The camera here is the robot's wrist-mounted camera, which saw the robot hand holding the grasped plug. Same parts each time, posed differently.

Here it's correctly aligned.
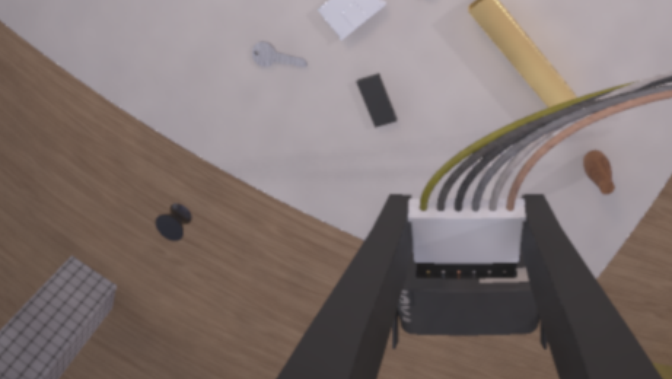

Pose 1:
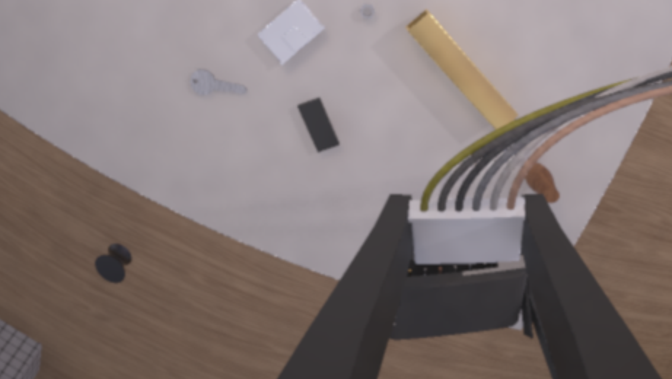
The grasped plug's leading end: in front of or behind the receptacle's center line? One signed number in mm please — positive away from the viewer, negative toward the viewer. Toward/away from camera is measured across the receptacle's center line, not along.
-3
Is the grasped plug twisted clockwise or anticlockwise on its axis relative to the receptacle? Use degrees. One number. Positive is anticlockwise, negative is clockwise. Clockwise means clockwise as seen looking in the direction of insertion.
-8
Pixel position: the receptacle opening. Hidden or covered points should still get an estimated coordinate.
(447, 264)

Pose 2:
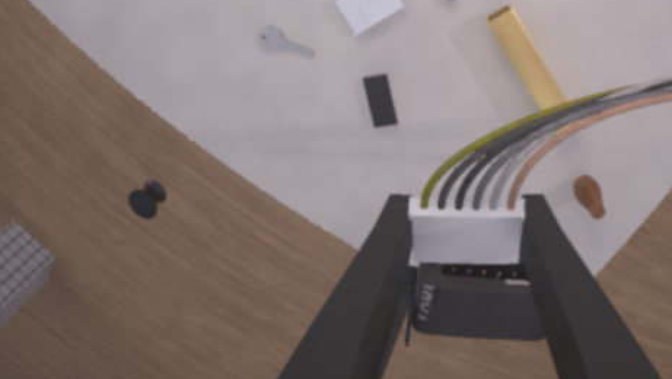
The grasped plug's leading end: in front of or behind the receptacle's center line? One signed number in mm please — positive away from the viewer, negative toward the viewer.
-3
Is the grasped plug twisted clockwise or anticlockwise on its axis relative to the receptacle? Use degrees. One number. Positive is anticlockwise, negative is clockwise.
0
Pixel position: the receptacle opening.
(492, 270)

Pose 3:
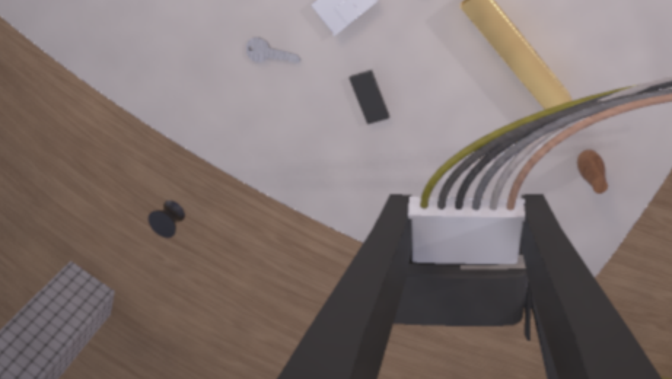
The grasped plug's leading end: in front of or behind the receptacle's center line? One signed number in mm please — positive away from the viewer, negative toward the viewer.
-2
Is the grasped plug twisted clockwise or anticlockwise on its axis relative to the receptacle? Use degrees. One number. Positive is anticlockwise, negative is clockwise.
1
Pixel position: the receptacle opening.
(447, 256)

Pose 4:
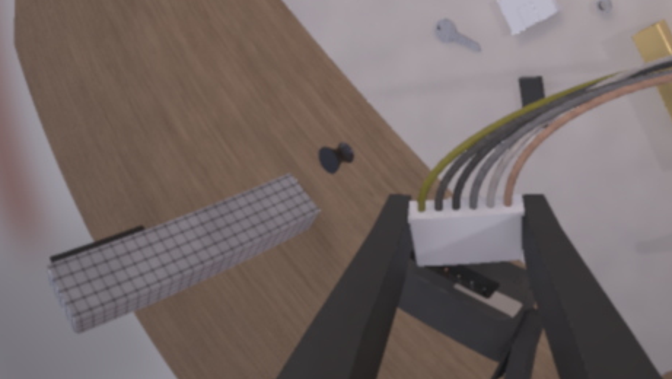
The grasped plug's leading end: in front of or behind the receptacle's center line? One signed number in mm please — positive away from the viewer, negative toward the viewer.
-1
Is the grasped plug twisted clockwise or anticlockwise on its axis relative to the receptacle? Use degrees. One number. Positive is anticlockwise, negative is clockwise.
36
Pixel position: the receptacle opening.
(452, 270)

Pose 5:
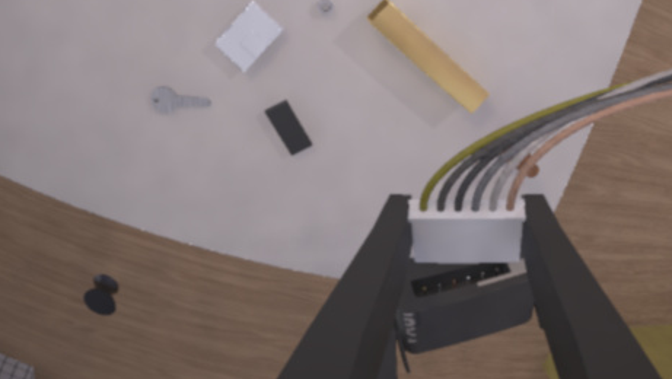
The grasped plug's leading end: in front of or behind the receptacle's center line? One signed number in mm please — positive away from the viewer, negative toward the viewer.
2
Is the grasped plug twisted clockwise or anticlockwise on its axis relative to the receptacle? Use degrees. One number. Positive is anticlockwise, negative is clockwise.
-19
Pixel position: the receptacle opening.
(461, 277)

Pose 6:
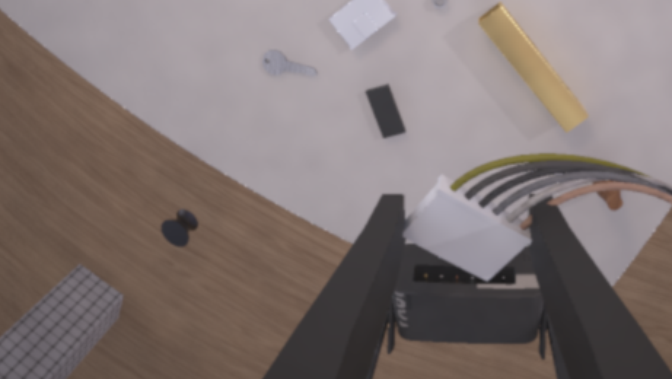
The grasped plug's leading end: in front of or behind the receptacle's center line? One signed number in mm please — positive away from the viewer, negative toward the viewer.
1
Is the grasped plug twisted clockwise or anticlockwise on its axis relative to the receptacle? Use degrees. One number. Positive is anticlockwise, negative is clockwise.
-4
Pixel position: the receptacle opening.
(464, 275)

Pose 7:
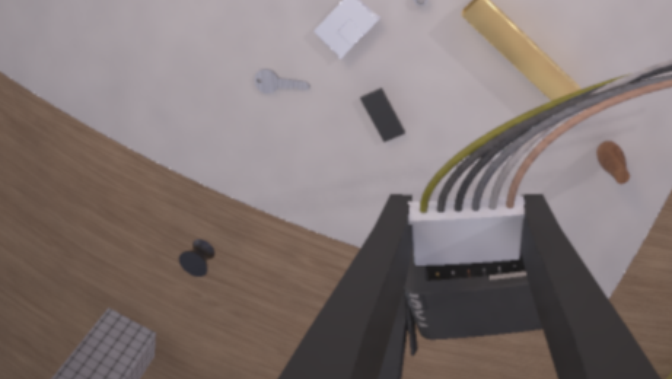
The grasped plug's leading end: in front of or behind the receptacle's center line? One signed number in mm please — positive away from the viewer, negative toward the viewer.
1
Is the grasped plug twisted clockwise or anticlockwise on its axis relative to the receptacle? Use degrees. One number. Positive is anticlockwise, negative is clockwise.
2
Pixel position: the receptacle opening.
(475, 268)
